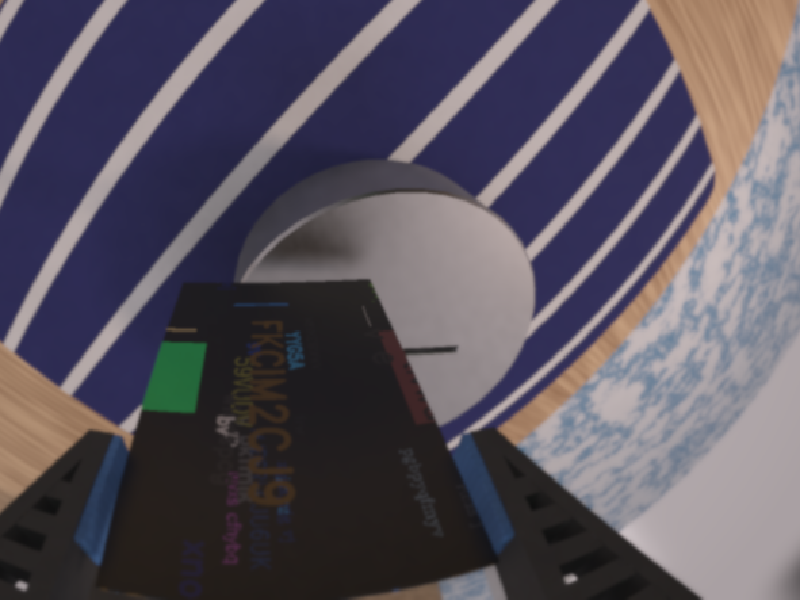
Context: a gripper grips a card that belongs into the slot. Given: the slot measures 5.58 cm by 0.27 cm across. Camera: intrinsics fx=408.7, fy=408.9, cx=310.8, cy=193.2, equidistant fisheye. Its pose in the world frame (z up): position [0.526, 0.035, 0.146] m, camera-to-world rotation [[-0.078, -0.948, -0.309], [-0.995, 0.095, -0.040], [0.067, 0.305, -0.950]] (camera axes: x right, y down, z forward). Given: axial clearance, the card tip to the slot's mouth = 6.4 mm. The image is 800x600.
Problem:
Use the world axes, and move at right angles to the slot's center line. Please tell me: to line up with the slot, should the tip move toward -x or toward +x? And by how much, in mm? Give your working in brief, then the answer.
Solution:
Move to the right ≈ 28.6 mm, along [0.11, -0.99, 0.00]
Move away from the viewer ≈ 40.3 mm, along [-0.99, -0.11, 0.00]
x: 28.6 × 0.11 + 40.3 × -0.99 = -36.8 mm
Final answer: -x, 36.8 mm

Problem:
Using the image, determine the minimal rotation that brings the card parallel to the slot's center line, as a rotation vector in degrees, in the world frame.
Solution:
[-2, 0, 0]

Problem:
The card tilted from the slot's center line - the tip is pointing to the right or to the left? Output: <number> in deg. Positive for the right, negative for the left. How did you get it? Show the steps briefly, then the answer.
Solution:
Tip at (276, 283)
50 mm back along its center line: (285, 415)
If it were straight, that would be at (275, 417)
The difference has a component of 9.5 px to the right
At about 5.39 px/mm, that's 9.5 / 5.39 = 1.8 mm
Its back end leans asin(1.8 / 50) = 2° that way, so its tip points to the left
Final answer: -2

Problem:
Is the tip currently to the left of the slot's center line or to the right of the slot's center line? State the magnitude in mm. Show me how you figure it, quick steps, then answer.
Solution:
Tip at (276, 283), slot at (384, 352)
Gap along the axis ≈ 6.4 mm
Pushed straight in, it lands at (277, 272)
Its miss has a component of 89.3 px to the left
Scale that way ≈ 3.13 px/mm
Offset = 89.3 / 3.13 = 28.5 mm
Final answer: Left, 28.5 mm

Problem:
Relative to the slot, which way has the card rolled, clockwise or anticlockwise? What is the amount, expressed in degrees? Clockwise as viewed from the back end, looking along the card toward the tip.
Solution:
Anticlockwise, 3°

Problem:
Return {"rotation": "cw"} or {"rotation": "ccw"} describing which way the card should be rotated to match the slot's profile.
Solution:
{"rotation": "cw"}

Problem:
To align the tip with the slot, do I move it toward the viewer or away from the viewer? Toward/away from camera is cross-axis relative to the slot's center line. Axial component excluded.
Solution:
Away

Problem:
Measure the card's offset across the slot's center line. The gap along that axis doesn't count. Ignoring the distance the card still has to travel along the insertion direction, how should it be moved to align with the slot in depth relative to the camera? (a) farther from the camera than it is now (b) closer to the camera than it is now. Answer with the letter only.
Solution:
a

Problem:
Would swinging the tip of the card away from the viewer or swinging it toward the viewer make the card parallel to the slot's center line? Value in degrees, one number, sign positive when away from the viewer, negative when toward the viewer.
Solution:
0

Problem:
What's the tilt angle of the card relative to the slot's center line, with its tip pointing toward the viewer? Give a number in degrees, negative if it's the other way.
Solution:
0

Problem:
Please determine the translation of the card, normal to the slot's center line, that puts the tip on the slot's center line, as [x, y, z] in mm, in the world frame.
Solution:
[-36.8, -33.0, 0.0]
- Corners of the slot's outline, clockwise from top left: (304, 350), (458, 346), (456, 352), (304, 356)
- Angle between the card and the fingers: 3°
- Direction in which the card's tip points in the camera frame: [-0.10, -0.30, 0.95]
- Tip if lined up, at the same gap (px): (388, 364)
